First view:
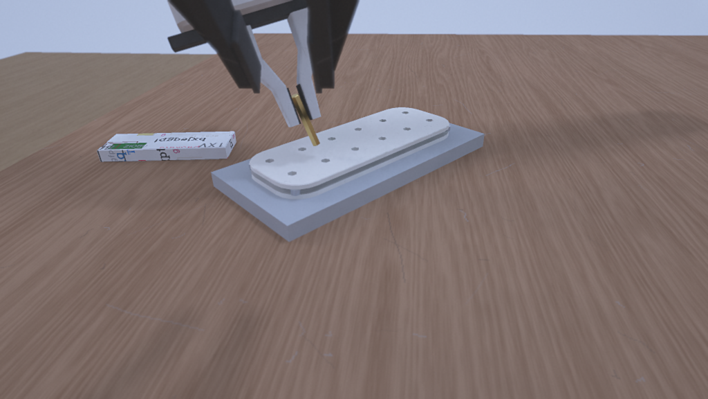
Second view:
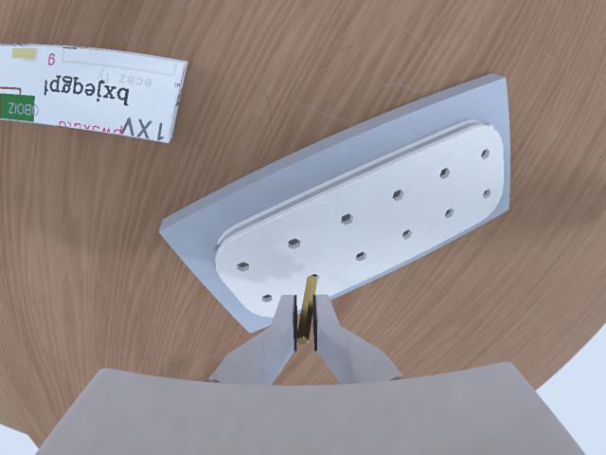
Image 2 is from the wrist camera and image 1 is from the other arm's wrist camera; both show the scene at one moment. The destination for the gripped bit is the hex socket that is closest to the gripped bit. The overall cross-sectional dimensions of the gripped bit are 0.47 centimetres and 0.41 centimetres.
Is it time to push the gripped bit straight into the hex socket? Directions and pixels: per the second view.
Not yet. Tilt the gripped bit's back end 18° right and 6° to the far side, pivoting on its tip. Move the gripped bit 0.8 mm right and 7.3 mm to the far side. Then guide it straight in.
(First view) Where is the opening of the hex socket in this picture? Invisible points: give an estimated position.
(325, 160)
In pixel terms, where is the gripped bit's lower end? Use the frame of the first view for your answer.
(316, 144)
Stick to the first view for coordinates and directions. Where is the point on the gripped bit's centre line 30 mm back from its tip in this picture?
(294, 95)
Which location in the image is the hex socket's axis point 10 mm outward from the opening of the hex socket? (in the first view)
(324, 143)
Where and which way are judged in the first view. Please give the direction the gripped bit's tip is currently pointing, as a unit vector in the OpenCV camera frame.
[0.33, 0.76, 0.56]
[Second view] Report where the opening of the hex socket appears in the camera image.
(313, 278)
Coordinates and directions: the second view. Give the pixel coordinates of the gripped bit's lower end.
(311, 279)
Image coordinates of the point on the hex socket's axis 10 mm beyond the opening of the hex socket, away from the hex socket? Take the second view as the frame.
(319, 295)
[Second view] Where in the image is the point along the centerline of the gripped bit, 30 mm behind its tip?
(302, 340)
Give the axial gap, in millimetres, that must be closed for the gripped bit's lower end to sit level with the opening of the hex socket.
7.4 mm
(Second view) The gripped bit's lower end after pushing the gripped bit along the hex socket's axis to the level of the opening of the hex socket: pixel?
(307, 267)
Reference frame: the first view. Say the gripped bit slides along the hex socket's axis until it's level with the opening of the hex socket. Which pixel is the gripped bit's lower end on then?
(317, 156)
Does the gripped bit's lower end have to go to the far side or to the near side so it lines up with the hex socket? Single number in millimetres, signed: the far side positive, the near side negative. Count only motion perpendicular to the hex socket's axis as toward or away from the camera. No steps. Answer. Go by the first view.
-6.0
